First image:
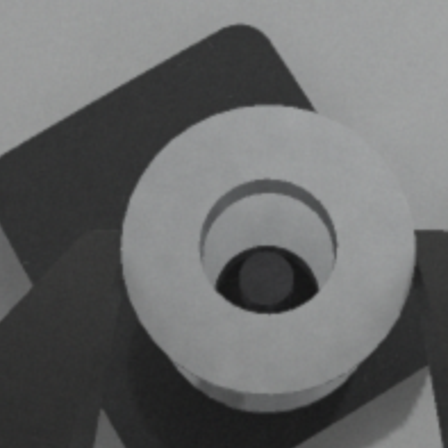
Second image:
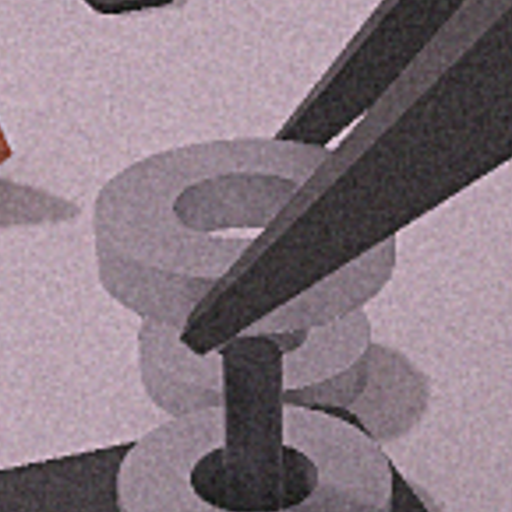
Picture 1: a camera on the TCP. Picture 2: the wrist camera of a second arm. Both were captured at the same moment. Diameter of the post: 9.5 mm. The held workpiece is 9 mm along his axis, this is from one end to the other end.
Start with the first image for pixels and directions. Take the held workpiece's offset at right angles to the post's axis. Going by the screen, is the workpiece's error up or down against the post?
The error is up on the screen.
